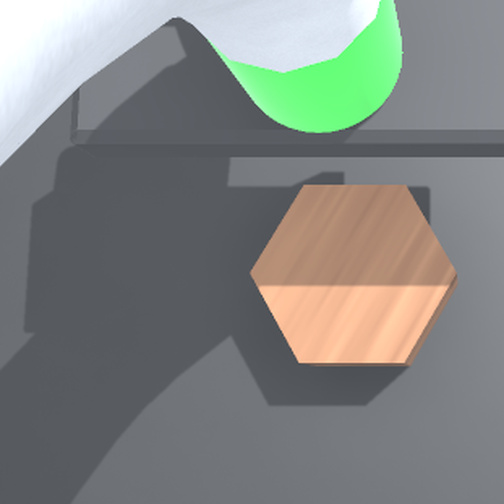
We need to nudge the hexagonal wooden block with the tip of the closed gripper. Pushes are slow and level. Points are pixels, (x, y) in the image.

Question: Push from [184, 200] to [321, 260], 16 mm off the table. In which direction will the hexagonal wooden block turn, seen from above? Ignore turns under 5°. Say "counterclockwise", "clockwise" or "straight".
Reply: straight
